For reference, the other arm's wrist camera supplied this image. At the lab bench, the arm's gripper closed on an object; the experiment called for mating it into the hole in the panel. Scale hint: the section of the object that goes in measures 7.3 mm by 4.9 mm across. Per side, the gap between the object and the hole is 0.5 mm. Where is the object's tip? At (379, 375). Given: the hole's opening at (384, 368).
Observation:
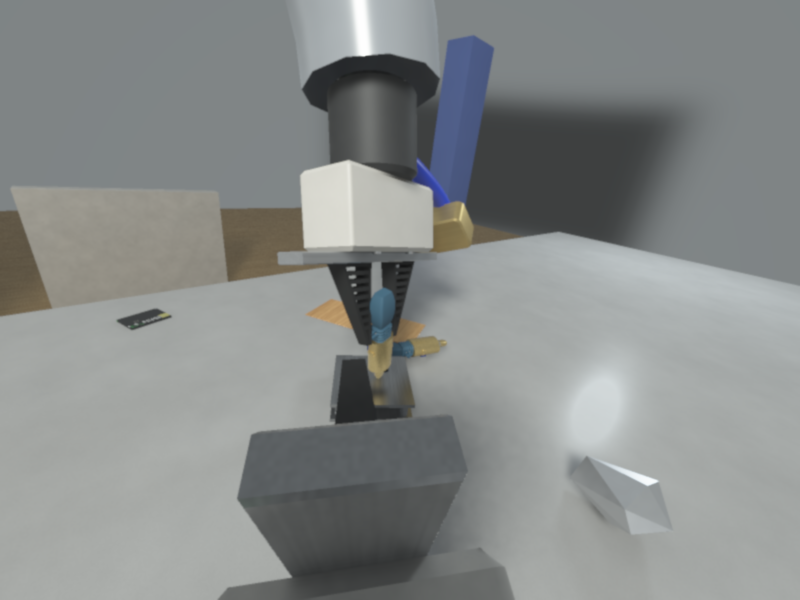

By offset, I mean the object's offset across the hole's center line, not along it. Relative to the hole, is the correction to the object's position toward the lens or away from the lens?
Away from the lens
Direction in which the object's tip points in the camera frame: [-0.07, 0.83, 0.55]
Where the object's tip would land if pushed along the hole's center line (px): (378, 376)
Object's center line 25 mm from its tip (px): (380, 349)
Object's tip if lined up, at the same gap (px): (384, 367)

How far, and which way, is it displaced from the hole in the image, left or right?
3.3 mm left

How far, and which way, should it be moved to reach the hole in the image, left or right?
3.3 mm right

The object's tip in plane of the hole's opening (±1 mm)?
Yes
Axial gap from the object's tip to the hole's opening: 0.6 mm

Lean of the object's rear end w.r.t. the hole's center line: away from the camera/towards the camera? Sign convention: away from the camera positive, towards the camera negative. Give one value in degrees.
-10

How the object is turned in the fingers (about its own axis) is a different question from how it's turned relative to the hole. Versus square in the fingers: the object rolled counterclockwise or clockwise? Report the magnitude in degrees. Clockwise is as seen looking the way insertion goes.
Hard to tell from this view: somewhere between 29° clockwise and 11° counterclockwise. I'd look again from closer, or from another side.

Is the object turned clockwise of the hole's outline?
Yes.

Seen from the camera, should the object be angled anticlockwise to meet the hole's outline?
Yes

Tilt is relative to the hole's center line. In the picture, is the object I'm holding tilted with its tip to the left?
No

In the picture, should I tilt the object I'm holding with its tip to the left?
Yes
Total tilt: 10°
